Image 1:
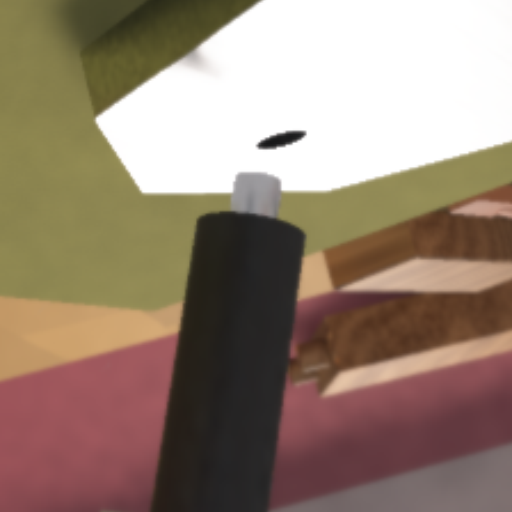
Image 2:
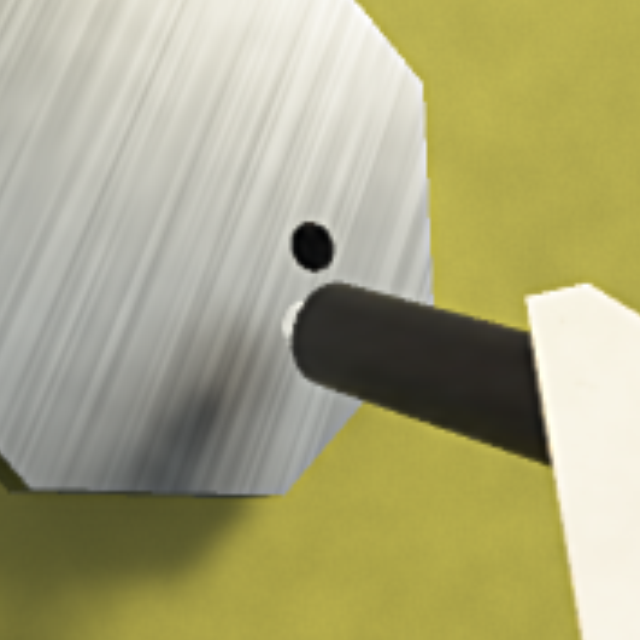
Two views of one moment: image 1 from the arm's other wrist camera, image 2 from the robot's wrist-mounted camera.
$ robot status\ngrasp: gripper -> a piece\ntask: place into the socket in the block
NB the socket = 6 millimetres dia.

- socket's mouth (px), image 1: [281, 139]
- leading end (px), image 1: [258, 178]
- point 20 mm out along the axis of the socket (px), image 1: [323, 295]
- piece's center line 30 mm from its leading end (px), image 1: [219, 442]
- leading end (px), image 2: [299, 323]
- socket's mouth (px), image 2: [312, 246]
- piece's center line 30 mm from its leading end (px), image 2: [478, 379]
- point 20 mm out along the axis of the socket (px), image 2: [395, 214]
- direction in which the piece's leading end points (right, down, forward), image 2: [-0.58, -0.08, 0.81]
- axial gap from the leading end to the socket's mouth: 7.4 mm
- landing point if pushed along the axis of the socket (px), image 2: [270, 332]
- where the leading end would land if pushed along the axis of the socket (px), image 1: [243, 118]
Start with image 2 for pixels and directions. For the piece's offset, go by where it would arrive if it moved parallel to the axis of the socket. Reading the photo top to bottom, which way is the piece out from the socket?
Toward the bottom
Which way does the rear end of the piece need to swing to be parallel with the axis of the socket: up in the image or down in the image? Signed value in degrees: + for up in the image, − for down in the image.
+22
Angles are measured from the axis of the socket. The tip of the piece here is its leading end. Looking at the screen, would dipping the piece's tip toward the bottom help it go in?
Yes
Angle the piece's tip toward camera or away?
away
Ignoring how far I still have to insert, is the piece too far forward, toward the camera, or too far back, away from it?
It's too far forward.
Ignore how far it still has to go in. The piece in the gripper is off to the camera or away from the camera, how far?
To the camera, 10.1 mm.
